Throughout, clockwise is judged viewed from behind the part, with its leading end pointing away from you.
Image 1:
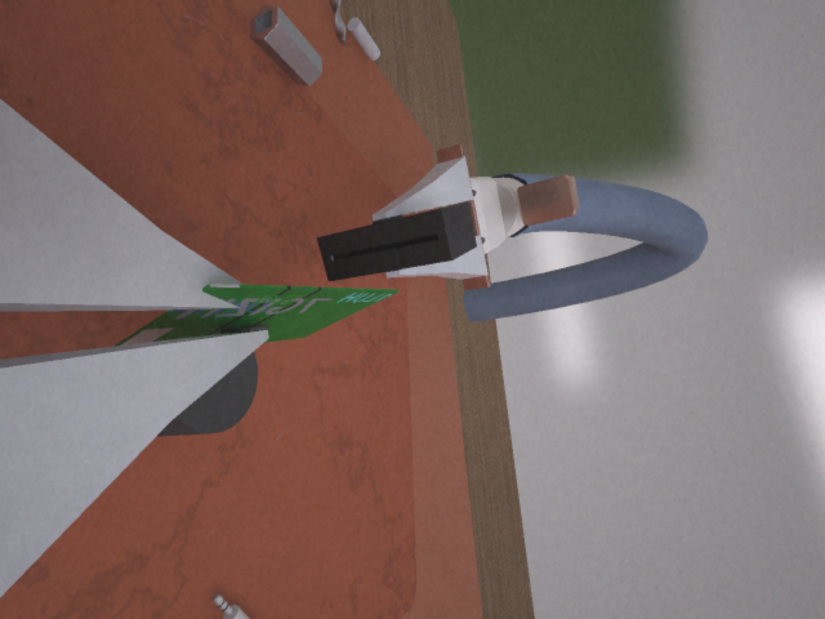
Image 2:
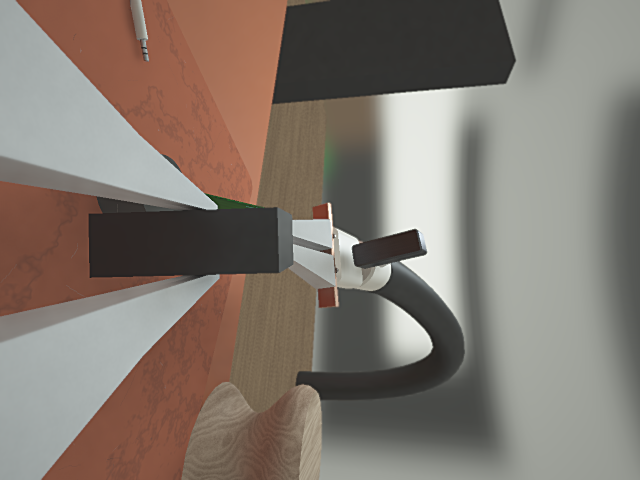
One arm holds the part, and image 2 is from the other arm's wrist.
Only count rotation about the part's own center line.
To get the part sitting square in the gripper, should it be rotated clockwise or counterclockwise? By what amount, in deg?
clockwise, 19°
